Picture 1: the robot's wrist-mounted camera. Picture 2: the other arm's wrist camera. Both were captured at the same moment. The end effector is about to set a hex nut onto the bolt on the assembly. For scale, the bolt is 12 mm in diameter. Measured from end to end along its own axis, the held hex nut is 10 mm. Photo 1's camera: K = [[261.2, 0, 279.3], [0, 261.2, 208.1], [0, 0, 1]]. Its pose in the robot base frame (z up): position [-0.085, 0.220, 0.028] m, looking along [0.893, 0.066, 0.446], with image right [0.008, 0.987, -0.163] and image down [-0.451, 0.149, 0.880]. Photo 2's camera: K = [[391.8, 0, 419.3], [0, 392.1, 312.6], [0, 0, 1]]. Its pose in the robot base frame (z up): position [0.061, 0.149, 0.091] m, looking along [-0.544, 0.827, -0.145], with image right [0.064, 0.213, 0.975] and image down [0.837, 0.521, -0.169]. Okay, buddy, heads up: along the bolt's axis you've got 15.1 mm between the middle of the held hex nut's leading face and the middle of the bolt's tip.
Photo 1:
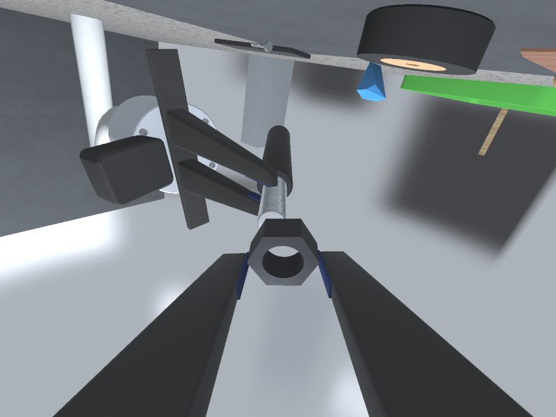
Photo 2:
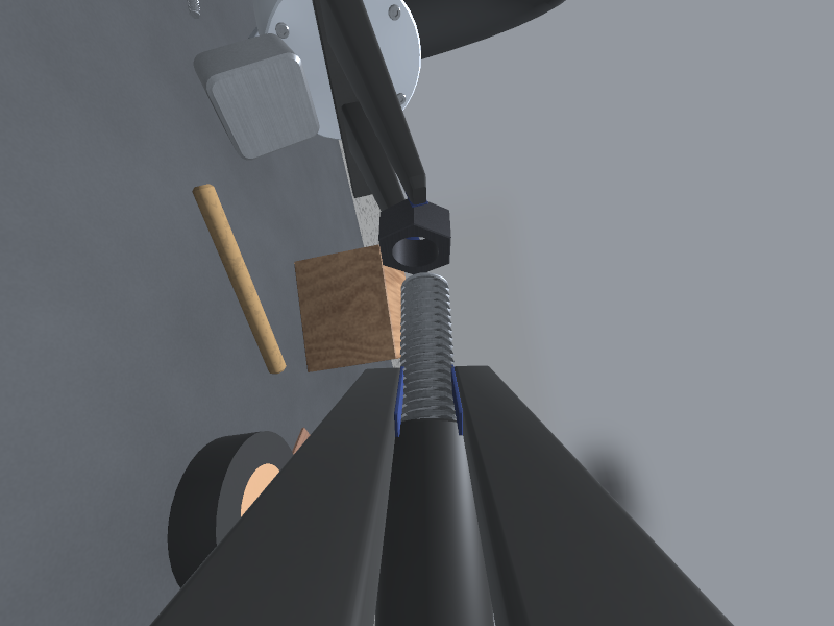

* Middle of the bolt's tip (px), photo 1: (271, 223)
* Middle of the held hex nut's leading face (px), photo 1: (283, 242)
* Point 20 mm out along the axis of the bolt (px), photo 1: (269, 257)
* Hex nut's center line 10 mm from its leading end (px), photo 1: (282, 262)
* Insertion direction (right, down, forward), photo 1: [0.02, -0.49, 0.87]
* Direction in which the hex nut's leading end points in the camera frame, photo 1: [0.04, -0.50, 0.86]
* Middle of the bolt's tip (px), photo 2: (424, 286)
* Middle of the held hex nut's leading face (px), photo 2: (415, 252)
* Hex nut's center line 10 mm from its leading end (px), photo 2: (415, 225)
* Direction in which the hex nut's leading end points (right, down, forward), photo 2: [0.01, 0.86, -0.52]
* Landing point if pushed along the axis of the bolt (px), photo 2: (416, 297)
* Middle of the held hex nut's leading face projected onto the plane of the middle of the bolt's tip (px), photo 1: (283, 218)
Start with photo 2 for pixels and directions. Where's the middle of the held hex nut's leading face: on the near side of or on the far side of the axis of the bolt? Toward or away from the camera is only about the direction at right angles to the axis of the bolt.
Far side
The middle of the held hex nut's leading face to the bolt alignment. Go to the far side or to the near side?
Near side
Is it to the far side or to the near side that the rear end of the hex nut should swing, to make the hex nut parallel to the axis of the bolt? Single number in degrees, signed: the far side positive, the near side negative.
+1
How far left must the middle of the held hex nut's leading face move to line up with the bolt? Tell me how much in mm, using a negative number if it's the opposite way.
-2.3
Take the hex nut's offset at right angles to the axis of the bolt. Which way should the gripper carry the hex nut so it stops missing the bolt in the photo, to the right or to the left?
It should carry it to the right.
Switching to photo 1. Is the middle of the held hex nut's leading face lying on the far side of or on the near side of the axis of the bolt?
Near side
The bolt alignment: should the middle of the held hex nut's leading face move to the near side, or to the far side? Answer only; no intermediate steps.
Far side
